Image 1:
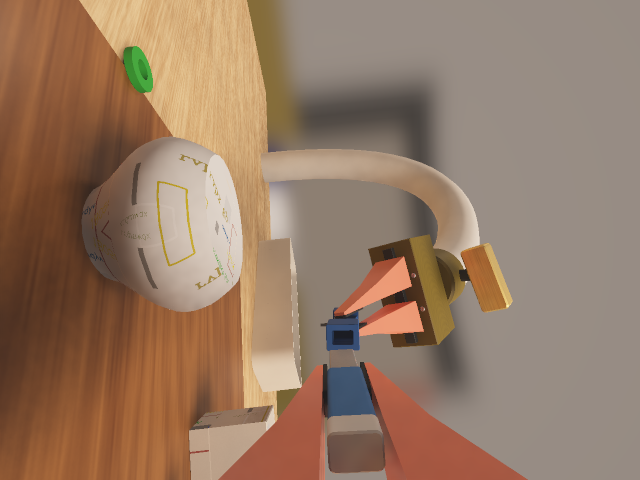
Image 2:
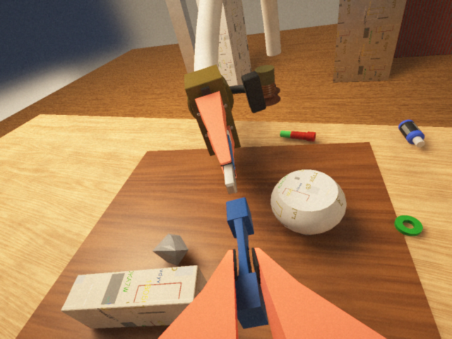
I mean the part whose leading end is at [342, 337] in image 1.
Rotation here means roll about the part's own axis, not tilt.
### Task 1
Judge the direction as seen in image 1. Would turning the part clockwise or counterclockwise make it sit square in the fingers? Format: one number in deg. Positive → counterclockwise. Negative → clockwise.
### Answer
12
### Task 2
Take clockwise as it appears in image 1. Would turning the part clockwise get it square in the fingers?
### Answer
No
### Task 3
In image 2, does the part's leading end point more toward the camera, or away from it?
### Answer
Away
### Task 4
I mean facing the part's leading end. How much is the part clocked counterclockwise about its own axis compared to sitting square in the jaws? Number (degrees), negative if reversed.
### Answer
-12
